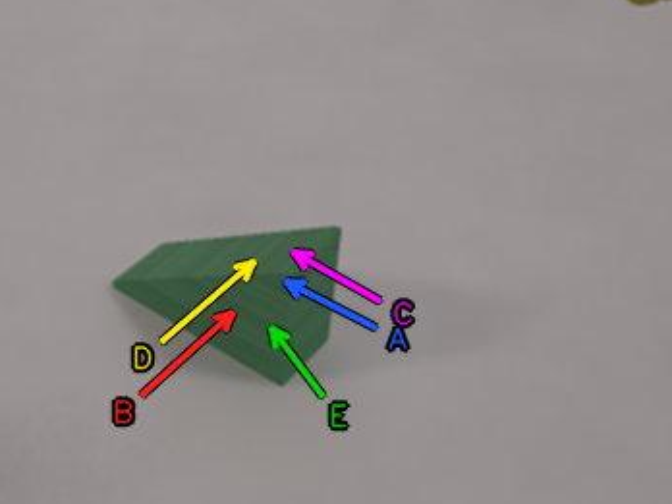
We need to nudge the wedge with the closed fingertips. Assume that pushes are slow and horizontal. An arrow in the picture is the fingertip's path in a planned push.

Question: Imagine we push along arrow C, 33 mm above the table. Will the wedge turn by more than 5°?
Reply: Yes.

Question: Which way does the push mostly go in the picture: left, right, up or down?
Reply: left

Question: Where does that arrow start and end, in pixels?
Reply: From (378, 300) to (294, 253)
